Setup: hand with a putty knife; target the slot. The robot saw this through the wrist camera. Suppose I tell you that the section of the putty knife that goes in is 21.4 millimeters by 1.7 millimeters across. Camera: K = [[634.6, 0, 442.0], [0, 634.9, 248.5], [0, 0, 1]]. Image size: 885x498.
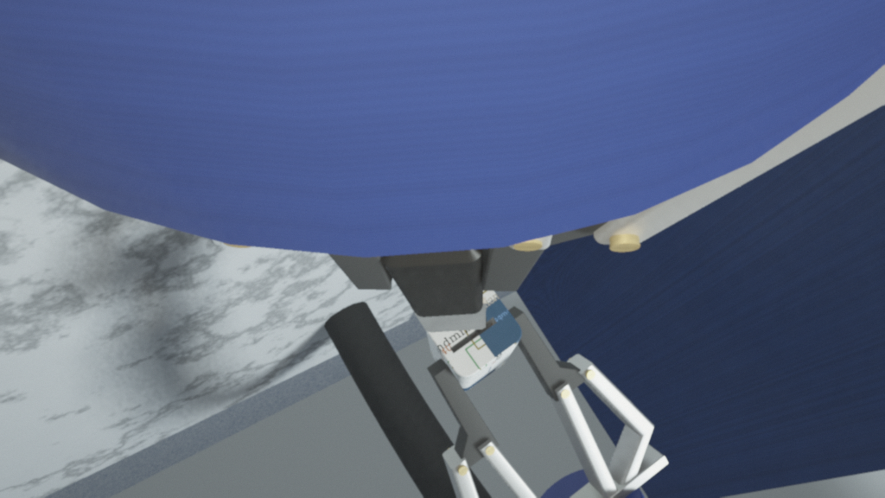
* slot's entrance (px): (473, 335)
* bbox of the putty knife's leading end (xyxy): [431, 326, 481, 332]
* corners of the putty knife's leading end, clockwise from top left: (431, 330), (481, 326), (481, 329), (431, 332)
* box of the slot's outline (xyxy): [449, 317, 497, 353]
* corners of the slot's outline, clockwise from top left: (449, 348), (493, 317), (497, 322), (453, 353)
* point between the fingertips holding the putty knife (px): (437, 267)
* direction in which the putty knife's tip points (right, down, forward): [0.06, 0.26, 0.96]
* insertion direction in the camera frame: [0.01, 0.29, 0.96]
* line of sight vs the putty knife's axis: 8°

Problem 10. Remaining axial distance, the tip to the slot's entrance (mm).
Can't tell exactly from nearly end-on: about 24 to 52 mm. A side view would settle it.
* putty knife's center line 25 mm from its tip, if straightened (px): (457, 316)
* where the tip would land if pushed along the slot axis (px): (455, 342)

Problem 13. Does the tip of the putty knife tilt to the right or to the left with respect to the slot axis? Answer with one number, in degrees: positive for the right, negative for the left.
3

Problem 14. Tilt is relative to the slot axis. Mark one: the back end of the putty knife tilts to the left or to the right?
left

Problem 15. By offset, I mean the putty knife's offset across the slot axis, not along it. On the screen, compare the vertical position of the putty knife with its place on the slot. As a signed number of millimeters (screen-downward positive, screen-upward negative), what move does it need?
-2.9 mm

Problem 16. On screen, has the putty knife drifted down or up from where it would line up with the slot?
Down

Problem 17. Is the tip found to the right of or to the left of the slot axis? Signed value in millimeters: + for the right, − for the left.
-7.4

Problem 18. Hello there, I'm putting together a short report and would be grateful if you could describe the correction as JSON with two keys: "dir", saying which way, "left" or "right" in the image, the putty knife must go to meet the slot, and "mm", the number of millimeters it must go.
{"dir": "right", "mm": 7.4}

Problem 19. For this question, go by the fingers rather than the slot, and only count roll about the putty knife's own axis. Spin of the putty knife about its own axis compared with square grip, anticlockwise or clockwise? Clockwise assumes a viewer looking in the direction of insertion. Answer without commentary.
anticlockwise

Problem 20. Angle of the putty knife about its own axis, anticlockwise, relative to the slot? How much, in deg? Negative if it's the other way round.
-32

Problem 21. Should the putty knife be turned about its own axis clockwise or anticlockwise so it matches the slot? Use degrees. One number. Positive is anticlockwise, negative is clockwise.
32

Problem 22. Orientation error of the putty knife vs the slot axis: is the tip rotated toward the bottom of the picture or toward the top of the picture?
up

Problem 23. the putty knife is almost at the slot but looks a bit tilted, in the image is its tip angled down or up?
its tip is angled up.
